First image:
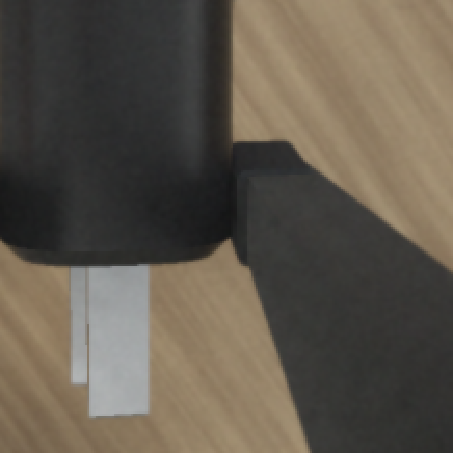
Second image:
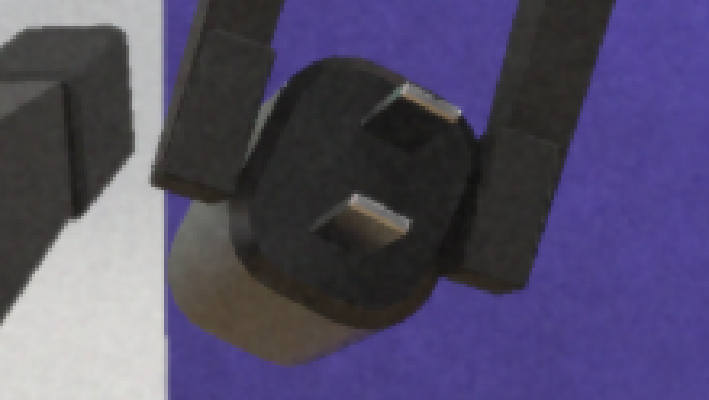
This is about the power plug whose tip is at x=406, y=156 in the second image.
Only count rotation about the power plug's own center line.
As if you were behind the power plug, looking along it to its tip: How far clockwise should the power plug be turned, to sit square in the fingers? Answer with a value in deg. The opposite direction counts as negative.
10
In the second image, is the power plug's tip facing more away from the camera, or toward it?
toward
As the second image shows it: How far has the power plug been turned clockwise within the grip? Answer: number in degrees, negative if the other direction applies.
10
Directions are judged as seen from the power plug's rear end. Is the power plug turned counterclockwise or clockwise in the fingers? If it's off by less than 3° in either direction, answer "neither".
counterclockwise
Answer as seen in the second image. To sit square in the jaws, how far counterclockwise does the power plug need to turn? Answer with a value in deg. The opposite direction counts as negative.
10
